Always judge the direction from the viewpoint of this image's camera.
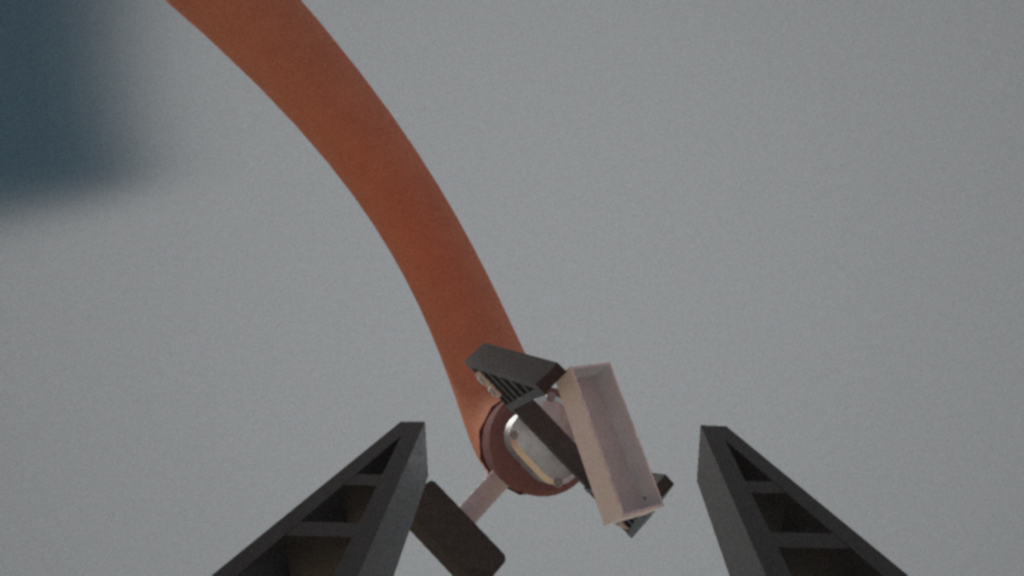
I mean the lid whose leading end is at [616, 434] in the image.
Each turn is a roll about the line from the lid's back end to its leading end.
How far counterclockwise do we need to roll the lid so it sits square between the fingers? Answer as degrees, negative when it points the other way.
31.9

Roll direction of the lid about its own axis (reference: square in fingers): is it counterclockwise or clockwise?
clockwise
